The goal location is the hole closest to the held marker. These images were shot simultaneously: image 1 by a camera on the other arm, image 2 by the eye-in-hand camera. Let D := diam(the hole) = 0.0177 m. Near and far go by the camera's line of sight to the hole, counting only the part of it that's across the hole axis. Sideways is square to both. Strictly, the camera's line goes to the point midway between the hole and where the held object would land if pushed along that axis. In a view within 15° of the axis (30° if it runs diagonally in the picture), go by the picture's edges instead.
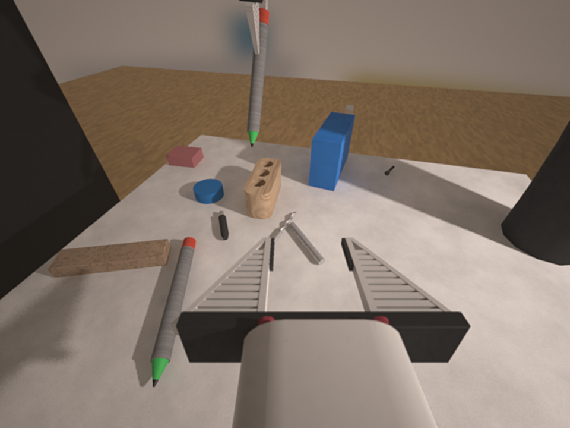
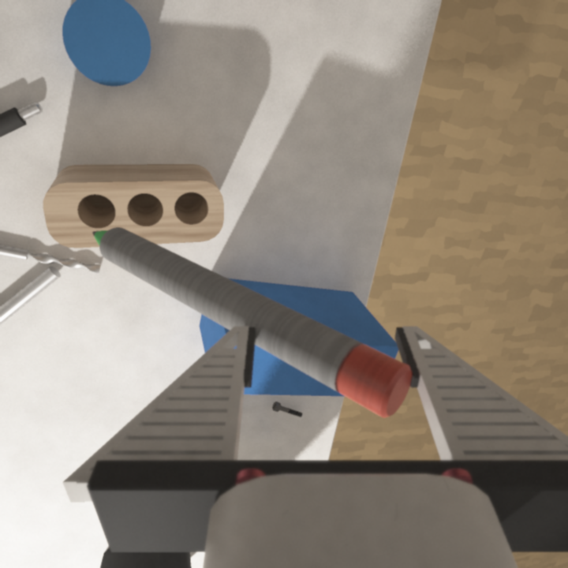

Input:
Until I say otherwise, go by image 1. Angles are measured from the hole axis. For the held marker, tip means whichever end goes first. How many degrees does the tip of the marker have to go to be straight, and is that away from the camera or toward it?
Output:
32°, away from the camera
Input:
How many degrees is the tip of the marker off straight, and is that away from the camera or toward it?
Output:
32°, toward the camera
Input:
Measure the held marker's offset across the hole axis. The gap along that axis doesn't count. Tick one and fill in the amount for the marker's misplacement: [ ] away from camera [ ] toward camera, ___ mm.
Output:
Away from camera, 4.5 mm
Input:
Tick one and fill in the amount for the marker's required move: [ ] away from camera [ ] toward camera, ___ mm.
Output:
Toward camera, 4.5 mm
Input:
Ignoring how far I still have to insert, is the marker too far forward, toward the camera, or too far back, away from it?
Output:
It's too far back.
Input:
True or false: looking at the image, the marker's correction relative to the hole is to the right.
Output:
True
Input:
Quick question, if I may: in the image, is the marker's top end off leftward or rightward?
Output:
It is off 10° rightward.
